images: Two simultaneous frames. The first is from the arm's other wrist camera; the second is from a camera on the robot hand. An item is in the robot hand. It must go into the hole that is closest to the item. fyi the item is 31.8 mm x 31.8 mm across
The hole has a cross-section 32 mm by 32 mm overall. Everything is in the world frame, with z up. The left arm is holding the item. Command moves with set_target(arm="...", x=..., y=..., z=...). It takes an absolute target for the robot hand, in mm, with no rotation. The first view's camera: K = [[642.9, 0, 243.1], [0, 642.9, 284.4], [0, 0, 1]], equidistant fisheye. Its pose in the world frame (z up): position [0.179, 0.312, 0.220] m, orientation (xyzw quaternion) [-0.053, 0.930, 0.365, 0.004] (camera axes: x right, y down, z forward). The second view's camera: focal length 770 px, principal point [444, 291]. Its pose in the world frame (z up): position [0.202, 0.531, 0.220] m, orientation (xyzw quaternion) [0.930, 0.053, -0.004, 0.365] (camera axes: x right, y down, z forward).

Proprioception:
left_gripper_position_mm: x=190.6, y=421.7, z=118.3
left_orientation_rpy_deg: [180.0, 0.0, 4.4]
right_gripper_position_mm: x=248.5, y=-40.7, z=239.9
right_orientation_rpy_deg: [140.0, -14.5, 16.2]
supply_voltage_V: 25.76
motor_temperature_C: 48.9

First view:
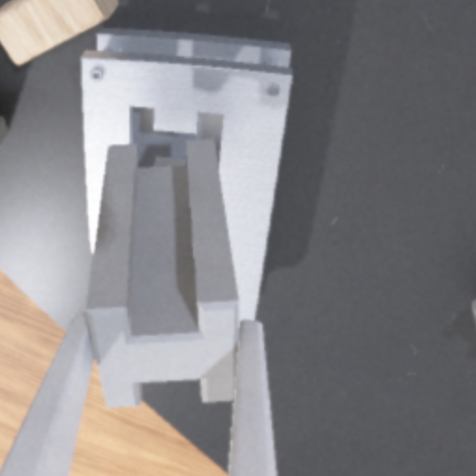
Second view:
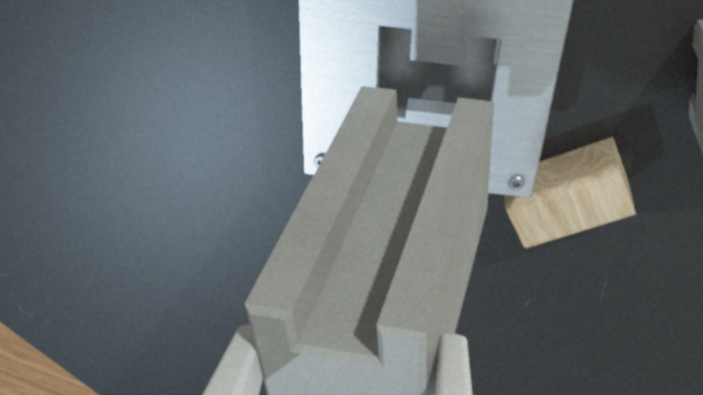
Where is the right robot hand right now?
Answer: x=248.5, y=-40.7, z=239.9
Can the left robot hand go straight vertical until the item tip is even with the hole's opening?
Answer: set_target(arm="left", x=190.6, y=421.7, z=92.7)
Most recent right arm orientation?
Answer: [140.0, -14.5, 16.2]
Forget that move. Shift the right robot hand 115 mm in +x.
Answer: set_target(arm="right", x=363.5, y=-40.7, z=239.9)
